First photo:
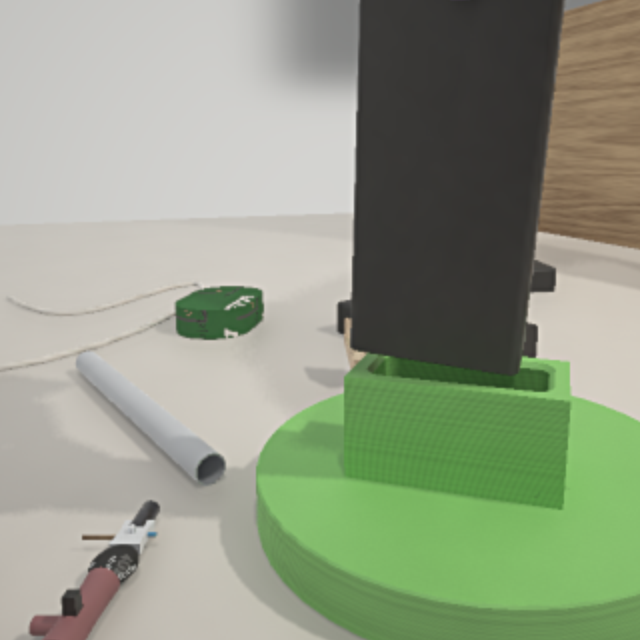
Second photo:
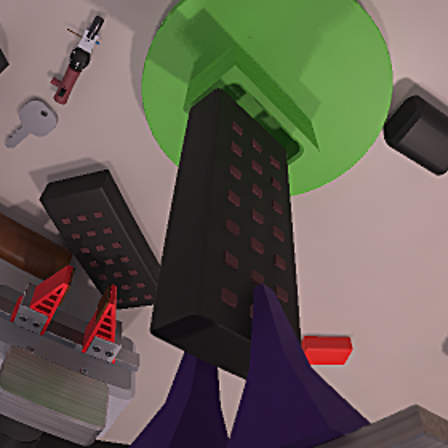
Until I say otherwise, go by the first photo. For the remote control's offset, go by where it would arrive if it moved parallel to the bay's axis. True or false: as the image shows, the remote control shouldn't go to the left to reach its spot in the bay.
True
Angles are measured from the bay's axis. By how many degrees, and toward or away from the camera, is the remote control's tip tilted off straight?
6 degrees, away from the camera.
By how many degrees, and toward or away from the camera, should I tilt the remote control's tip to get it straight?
6 degrees, toward the camera.
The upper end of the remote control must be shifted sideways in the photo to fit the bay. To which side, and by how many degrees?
Left, 2°
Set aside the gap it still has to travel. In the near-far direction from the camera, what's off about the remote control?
It's too near the camera.
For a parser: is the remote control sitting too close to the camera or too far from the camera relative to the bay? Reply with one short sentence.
It is too close to the camera.
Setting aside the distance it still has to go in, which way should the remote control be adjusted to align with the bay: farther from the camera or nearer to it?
Farther
